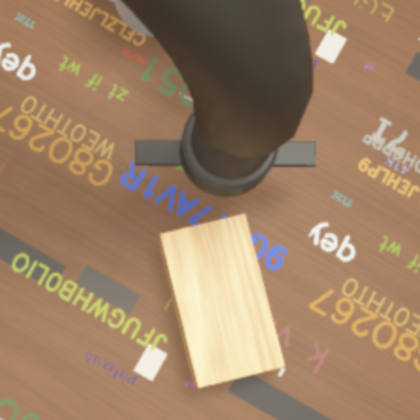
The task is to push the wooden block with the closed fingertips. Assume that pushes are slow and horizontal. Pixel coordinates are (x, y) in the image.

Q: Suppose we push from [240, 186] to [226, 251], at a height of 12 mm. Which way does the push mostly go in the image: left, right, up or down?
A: down

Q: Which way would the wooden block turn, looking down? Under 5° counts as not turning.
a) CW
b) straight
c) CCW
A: b
